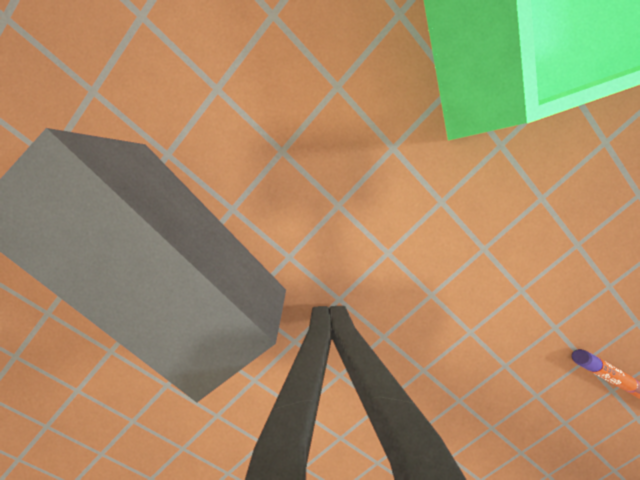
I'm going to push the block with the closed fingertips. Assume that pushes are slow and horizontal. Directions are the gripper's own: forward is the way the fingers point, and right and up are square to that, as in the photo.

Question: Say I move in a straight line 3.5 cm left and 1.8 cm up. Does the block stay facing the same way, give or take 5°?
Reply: Yes

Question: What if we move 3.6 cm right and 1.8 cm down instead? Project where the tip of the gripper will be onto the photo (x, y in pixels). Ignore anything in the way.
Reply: (388, 336)
